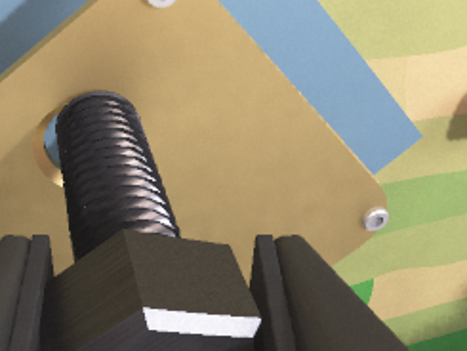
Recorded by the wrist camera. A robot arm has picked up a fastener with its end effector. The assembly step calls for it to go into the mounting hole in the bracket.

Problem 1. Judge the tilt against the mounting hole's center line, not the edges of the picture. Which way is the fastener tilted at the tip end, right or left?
Left
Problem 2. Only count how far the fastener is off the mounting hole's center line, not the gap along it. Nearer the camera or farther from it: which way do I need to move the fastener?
Farther from it.
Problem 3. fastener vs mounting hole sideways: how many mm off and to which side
1.8 mm, right
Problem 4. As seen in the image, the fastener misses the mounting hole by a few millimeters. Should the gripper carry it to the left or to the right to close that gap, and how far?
To the left, 1.8 mm
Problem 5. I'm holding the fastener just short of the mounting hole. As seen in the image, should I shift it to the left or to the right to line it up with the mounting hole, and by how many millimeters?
To the left, 1.8 mm
